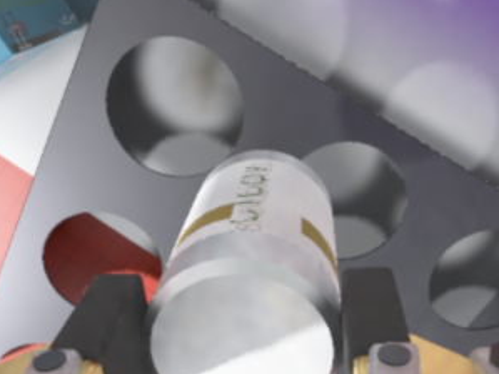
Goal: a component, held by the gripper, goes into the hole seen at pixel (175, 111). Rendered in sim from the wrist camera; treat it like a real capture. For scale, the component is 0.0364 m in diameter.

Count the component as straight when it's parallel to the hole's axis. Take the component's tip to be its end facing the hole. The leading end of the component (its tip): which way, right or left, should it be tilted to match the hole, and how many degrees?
Left, 3°
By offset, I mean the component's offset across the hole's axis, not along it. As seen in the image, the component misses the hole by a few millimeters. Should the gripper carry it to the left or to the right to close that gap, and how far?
To the left, 31 mm
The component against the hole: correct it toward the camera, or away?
toward the camera
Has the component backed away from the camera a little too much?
Yes
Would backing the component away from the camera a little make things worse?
Yes
